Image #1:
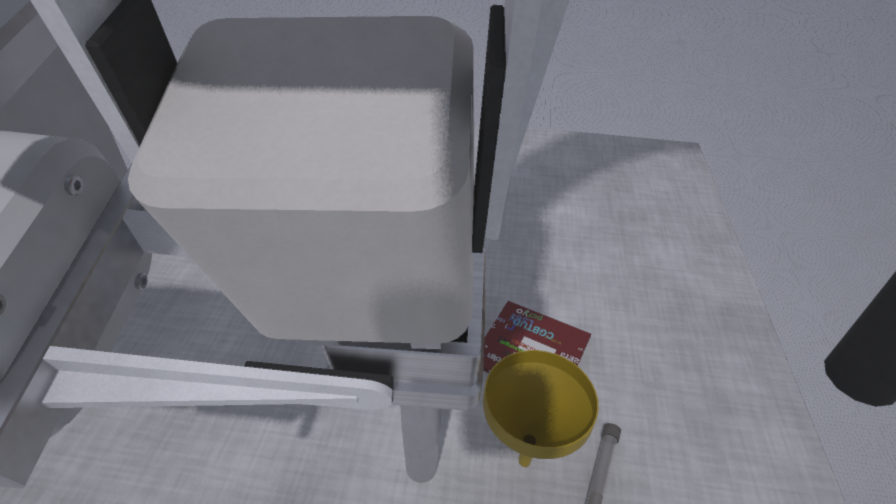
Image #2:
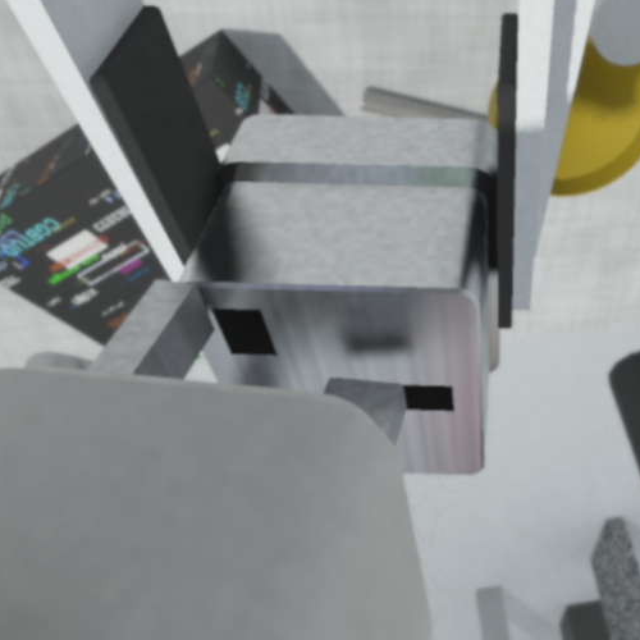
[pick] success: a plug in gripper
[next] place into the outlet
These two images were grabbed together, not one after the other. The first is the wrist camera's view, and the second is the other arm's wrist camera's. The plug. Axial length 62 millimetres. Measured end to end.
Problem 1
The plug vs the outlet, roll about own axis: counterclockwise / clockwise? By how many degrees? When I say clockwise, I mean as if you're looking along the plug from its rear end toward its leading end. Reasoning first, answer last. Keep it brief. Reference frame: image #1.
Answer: Across its leading end, its midline runs from [321, 298] to [443, 301]
Matched to the outlet, that would run from [321, 297] to [443, 302]
So it's rolled about 1° counterclockwise
=> counterclockwise, 1°
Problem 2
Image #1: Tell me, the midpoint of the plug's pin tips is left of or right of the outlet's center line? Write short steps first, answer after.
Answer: Leading end at [382, 300], outlet at [407, 291]
Gap along the axis ≈ 2.2 mm
Pushed straight in, it lands at [382, 305]
Its miss has a component of 26.1 px left
Scale that way ≈ 4.3 px/mm
Offset = 26.1 / 4.3 = 6.1 mm
=> left
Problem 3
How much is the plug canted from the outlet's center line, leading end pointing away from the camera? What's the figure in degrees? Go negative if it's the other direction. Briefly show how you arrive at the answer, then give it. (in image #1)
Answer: If it were straight, the plug would be seen about 32° from end-on
It's seen about 27° from end-on
Its rear end leans 32 - 27 = 5° closer to the camera, so its leading end points farther from the camera
=> 5
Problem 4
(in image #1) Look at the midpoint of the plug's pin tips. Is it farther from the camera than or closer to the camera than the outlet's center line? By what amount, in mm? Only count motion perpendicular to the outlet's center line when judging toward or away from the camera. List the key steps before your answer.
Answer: Image #1: leading end at [382, 300], outlet at [407, 291]
Image #2: leading end at [303, 383], outlet at [351, 396]
Let g be the gap along the axis, d the offset away from image #1's camera, and s the offset to the right in image #1
s ≈ -6.1 mm
In image #1 it looks -1.4 mm out along the axis: 0.53 g + 0.85 d + 0.04 s = -1.4
In image #2 it looks -0.5 mm out along the axis: 0.82 g - 0.27 d + 0.5 s = -0.5
Solving: g = 2.2 mm, d = -2.7 mm
=> closer, 2.7 mm
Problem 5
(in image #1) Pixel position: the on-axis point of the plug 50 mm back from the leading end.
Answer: [330, 154]
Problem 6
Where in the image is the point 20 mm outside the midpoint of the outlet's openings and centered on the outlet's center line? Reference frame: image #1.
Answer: [404, 240]
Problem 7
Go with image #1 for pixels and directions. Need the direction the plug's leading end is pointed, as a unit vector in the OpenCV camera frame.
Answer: [0.05, 0.51, 0.86]
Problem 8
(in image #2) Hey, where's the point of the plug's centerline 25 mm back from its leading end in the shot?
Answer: [201, 608]
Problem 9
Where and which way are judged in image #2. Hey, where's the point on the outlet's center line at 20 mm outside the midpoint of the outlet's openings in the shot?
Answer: [314, 562]
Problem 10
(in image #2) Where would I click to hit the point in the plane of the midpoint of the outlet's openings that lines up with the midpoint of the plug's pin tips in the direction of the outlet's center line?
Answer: [307, 367]
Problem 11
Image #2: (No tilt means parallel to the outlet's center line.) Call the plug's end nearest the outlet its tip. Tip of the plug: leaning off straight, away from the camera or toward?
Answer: Away
